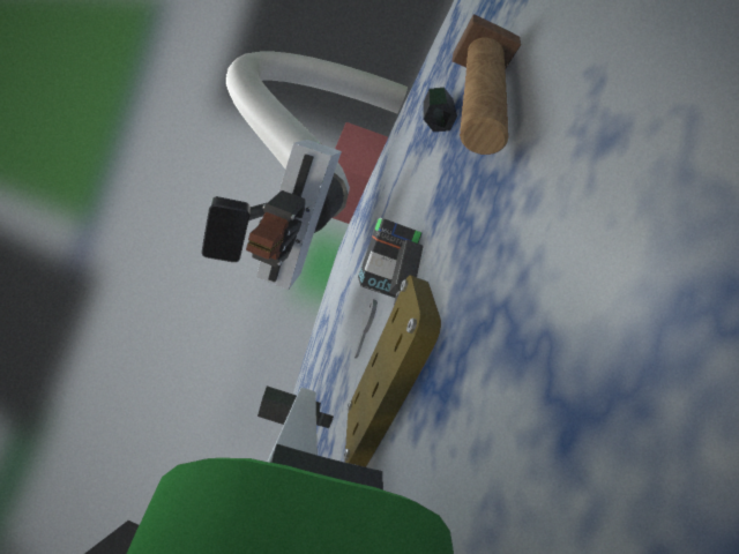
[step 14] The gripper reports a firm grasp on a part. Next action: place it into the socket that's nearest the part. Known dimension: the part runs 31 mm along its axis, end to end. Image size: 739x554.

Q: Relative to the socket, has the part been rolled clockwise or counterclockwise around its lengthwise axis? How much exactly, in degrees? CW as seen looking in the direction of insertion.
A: Unclear from this view: probably between 24 degrees clockwise and 10 degrees counterclockwise. I'd look again from closer, or from another side.
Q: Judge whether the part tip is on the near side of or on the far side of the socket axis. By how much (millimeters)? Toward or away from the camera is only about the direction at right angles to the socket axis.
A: Unclear from this view: probably between 8.0 mm to the near side and 2.0 mm to the far side. I'd look again from closer, or from another side.
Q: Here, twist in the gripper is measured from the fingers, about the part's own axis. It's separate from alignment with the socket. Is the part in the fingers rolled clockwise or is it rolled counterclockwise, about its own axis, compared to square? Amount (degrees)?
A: Hard to tell from this view: probably between 26 degrees clockwise and 8 degrees counterclockwise. I'd look again from closer, or from another side.
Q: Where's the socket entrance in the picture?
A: [355, 428]
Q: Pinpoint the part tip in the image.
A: [331, 422]
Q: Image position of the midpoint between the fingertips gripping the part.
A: [302, 405]
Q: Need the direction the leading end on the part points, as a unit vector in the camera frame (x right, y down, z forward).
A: [0.94, 0.32, 0.13]
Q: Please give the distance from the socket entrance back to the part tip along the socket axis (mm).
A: 11.3 mm
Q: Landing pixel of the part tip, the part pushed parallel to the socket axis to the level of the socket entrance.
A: [355, 428]
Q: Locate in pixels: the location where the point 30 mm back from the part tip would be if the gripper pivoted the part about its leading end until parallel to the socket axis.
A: [265, 402]
